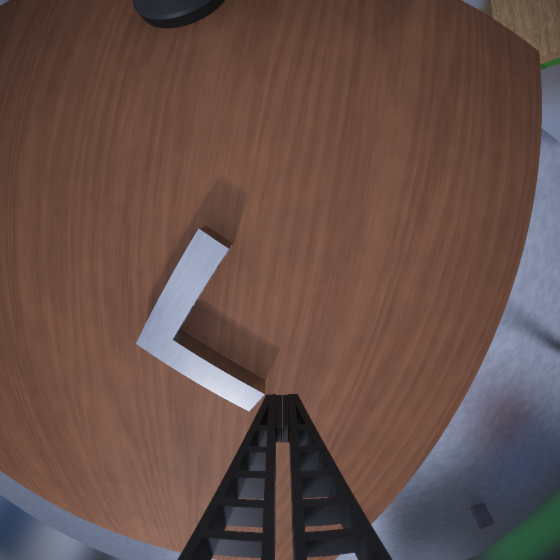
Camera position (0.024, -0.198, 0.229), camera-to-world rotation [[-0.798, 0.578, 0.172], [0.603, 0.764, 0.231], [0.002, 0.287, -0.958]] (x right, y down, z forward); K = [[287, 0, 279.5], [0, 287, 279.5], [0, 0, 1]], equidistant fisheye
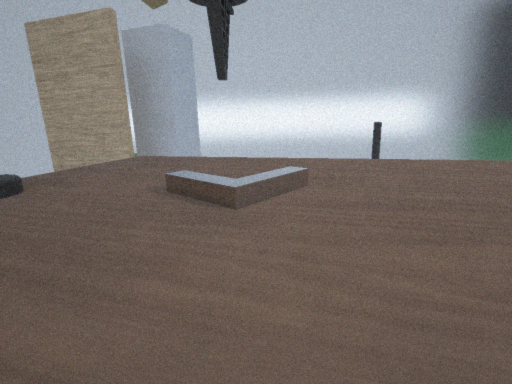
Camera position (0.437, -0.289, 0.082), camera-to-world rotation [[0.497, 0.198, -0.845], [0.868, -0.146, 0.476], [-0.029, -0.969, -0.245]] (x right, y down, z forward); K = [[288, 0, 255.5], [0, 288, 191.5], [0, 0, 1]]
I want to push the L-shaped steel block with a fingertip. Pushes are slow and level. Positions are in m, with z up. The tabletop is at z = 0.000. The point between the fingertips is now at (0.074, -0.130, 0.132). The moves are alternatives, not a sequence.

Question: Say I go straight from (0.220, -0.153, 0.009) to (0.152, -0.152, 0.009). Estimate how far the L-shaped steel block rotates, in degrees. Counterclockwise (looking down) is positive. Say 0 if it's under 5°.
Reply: 0

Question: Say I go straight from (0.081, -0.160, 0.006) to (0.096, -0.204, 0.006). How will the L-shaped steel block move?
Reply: It slides, and turns counterclockwise by about 20° (seen from above).

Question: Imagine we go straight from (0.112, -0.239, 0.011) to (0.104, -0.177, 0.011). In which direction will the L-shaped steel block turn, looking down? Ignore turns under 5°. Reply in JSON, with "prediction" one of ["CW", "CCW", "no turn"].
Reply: {"prediction": "CW"}

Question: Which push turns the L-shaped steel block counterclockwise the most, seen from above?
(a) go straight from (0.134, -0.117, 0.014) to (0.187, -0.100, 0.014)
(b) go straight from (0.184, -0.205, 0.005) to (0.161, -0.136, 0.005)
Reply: (b)

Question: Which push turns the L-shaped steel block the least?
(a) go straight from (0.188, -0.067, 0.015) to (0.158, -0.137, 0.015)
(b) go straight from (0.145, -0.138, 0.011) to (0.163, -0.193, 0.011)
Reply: (b)

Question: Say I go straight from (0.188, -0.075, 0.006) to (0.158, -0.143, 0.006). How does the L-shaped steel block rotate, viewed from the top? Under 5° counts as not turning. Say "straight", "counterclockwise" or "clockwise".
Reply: counterclockwise

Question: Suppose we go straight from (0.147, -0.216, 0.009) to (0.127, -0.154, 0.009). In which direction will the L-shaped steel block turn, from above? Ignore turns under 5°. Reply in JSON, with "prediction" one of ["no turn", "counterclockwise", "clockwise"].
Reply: {"prediction": "clockwise"}
